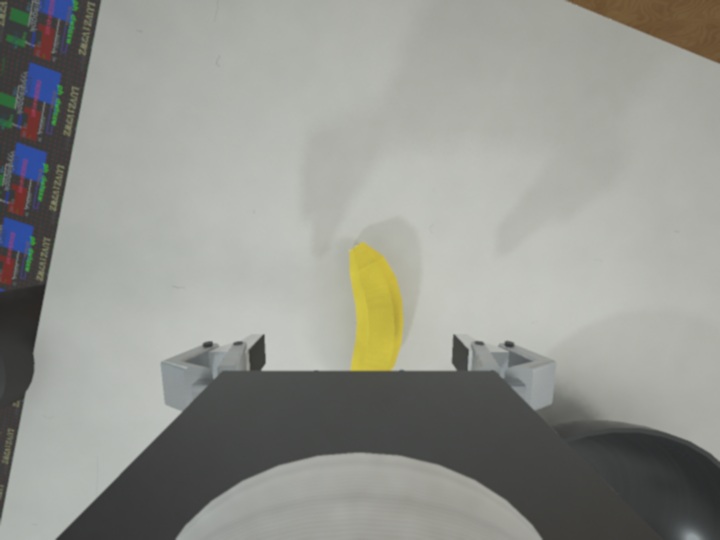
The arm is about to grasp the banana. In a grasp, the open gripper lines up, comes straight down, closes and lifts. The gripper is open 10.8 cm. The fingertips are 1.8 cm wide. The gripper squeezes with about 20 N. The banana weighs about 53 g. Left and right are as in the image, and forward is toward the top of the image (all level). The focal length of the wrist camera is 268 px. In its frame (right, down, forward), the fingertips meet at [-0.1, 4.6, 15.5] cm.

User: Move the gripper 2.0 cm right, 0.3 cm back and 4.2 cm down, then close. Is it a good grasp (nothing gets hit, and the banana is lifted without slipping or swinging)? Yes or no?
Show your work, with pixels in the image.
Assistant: Open fingertips: [313, 328] and [459, 328]
Their height above the table: 0.4 cm
Way in: clear.
The fingers overlap it by 2.4 cm from their tips.
Width at the pads: 3.2 cm
Once gripped, the pads press on it head-on.
Weight: about 53 g
Center of mass: [375, 322], 0.8 cm horizontally from the middle of where it's gripped
The pads can hold that.
Answer: Yes

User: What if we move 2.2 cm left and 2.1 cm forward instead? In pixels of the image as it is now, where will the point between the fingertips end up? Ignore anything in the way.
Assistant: [320, 313]

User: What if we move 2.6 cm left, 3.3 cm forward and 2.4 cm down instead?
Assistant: [318, 285]

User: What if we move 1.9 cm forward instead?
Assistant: [358, 317]

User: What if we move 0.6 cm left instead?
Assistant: [348, 348]

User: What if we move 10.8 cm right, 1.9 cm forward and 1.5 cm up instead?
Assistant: [568, 326]
